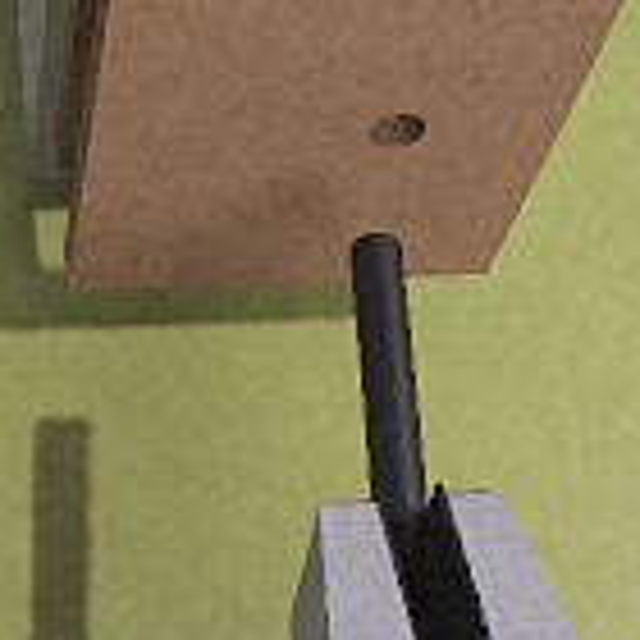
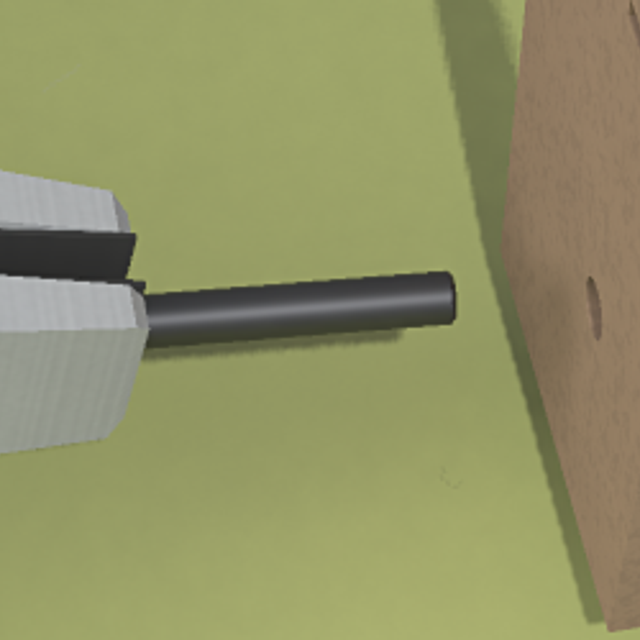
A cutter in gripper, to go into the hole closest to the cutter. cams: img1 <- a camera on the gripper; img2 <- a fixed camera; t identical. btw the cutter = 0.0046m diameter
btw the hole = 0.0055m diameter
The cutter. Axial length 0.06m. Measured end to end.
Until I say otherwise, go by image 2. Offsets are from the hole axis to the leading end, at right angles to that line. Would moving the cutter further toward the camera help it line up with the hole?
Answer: Yes

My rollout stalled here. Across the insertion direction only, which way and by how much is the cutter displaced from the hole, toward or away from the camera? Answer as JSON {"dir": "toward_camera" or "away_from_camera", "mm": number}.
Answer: {"dir": "away_from_camera", "mm": 3.2}

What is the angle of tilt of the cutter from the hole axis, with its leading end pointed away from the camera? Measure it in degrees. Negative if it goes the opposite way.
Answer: -3

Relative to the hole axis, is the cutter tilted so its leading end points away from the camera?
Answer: no

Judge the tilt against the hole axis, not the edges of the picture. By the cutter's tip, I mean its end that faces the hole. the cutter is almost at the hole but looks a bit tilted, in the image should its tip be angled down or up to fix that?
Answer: its tip should be angled up.

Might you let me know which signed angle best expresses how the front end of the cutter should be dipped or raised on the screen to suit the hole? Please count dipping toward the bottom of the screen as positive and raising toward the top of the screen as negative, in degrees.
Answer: -3°
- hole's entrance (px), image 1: (397, 131)
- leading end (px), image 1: (374, 243)
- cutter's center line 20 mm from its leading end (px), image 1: (394, 448)
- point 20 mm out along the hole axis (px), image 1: (437, 321)
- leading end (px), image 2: (454, 297)
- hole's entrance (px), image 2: (593, 308)
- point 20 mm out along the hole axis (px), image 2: (364, 341)
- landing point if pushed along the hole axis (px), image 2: (581, 279)
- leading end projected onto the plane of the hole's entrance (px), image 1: (353, 139)

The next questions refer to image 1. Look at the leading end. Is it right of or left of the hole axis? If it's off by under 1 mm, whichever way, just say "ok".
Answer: left

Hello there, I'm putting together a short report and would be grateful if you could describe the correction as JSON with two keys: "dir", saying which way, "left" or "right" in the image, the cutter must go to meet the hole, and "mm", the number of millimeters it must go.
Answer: {"dir": "right", "mm": 4.1}
